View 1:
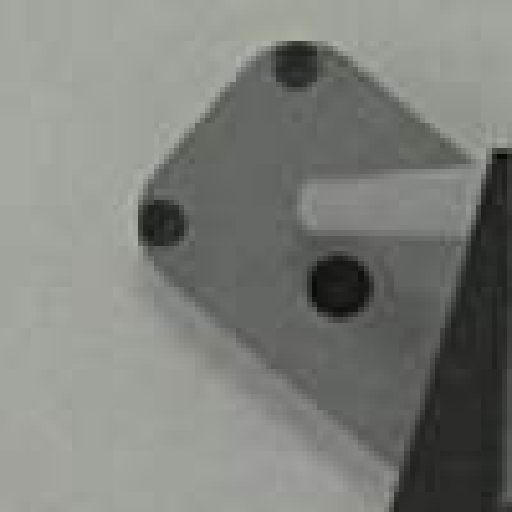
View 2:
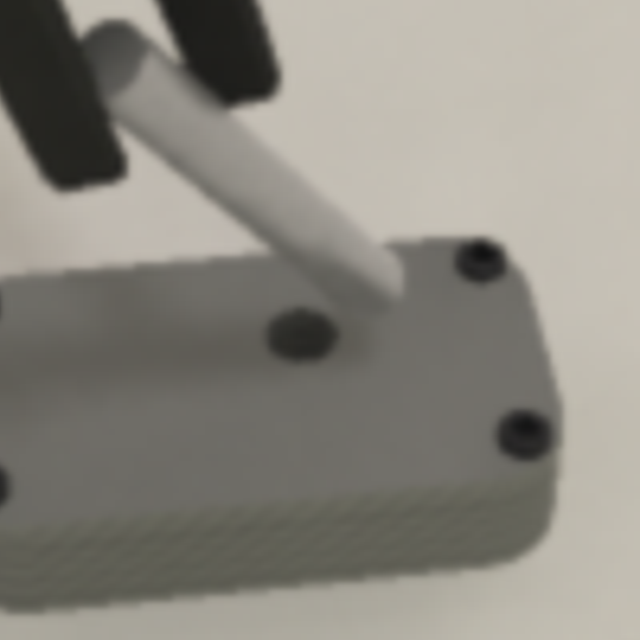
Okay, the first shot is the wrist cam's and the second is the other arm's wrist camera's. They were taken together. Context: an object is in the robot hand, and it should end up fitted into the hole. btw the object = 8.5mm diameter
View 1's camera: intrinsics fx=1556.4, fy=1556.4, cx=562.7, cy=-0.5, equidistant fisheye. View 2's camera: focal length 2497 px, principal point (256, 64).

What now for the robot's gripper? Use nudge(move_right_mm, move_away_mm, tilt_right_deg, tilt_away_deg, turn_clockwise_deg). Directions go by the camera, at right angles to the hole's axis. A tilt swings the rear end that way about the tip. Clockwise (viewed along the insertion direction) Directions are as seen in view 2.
nudge(-8.2, 5.3, 24, 23, 0)
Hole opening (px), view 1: (339, 286)
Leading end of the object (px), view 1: (326, 206)
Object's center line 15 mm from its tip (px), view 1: (393, 206)
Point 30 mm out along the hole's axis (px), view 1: (338, 278)
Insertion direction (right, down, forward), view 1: [-0.14, 0.22, 0.97]
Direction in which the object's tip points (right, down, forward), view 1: [-0.65, 0.11, 0.76]
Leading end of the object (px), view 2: (370, 283)
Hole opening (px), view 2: (301, 335)
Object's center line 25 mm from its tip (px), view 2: (281, 207)
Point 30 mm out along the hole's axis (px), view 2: (301, 157)
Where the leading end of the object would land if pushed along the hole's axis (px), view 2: (368, 369)
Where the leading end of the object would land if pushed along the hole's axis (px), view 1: (328, 216)
